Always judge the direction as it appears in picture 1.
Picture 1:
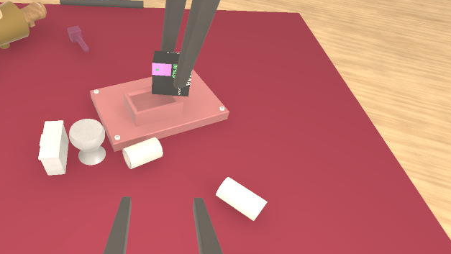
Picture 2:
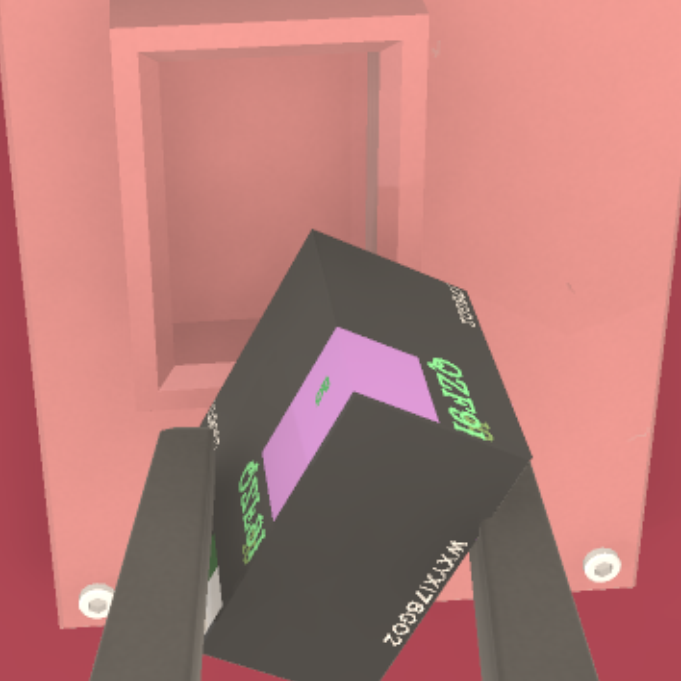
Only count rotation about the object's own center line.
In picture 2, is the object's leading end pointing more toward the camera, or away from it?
Away
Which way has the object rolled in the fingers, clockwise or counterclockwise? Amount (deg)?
Clockwise, 27°
